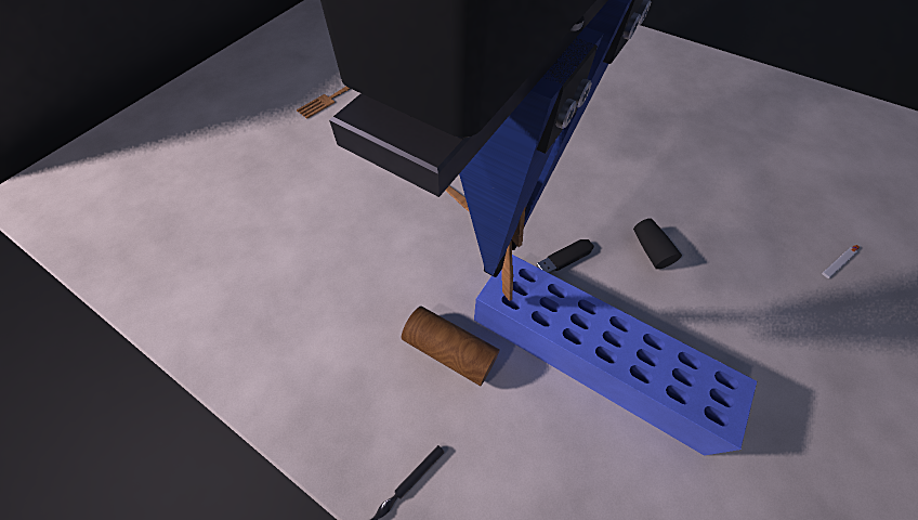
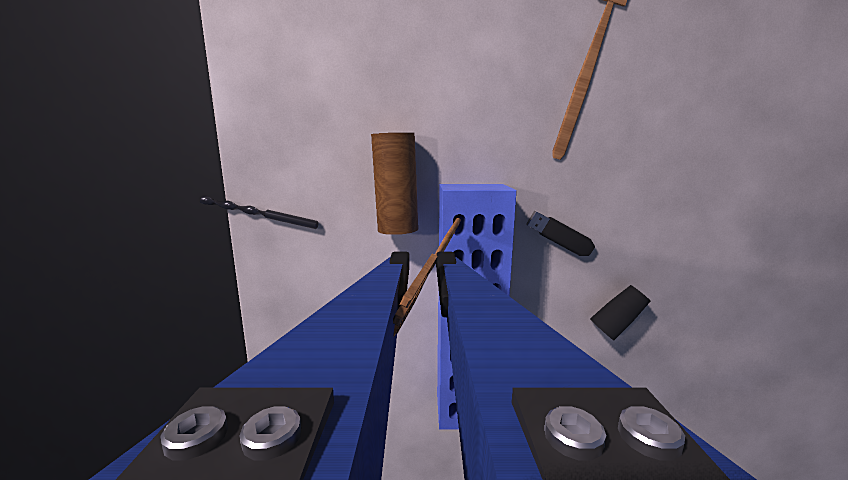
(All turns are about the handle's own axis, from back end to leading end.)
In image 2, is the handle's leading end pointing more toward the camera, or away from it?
Away
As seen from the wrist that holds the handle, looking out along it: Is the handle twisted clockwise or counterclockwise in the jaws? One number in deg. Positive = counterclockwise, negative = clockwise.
-24
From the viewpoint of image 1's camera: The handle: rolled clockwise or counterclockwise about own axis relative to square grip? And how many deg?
24° clockwise
